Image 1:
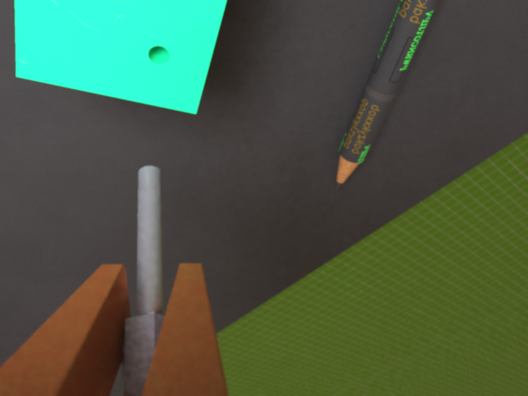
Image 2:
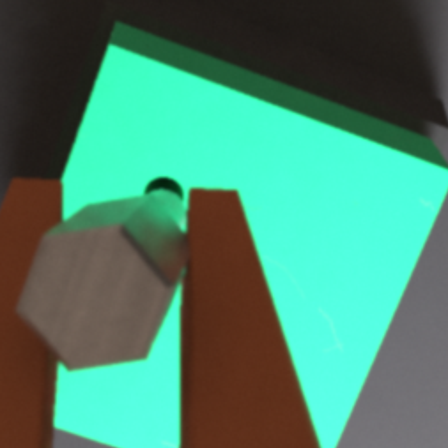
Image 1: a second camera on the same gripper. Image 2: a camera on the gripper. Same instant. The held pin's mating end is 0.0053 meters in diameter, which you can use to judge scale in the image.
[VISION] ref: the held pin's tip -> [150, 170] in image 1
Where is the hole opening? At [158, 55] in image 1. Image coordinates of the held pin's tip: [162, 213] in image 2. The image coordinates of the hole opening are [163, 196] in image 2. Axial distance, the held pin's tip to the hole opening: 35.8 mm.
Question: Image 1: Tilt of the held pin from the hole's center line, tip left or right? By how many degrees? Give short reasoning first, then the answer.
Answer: Tip at [150, 170]
30 mm back along its center line: [150, 290]
If it were straight, that would be at [134, 278]
The difference has a component of 17.3 px right
At about 5.16 px/mm, that's 17.3 / 5.16 = 3.4 mm
Its back end leans asin(3.4 / 30) = 7° that way, so its tip points left
Answer: Left, 7 degrees
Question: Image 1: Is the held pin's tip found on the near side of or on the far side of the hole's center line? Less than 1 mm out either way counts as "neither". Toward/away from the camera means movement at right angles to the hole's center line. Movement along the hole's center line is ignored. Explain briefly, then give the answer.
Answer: Image 1: tip at [150, 170], hole at [158, 55]
Image 2: tip at [162, 213], hole at [163, 196]
Let g be the gap along the axis, d the offset away from image 1's camera, and s the offset to the right in image 1
s ≈ 2.0 mm
In image 1 it looks 25.9 mm out along the axis: 0.55 g + 0.83 d - 0.01 s = 25.9
In image 2 it looks 1.9 mm out along the axis: 0.26 g - 0.93 d - 0.25 s = 1.9
Solving: g = 35.9 mm, d = 7.5 mm
Answer: Far side
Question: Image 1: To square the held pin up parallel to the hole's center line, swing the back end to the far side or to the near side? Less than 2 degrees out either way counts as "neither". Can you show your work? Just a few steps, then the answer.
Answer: If it were straight, the held pin would be seen about 45° from end-on
It's seen about 54° from end-on
Its back end leans 54 - 45 = 9° to the far side, so its tip points to the near side
Answer: Near side
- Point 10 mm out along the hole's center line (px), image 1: [155, 77]
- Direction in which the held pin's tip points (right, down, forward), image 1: [-0.11, -0.83, 0.54]
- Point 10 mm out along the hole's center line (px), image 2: [162, 216]
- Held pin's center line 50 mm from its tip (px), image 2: [113, 275]
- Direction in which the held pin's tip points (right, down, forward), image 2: [0.01, -0.19, 0.98]
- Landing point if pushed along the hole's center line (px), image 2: [166, 141]
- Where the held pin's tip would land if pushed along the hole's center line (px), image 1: [162, 79]
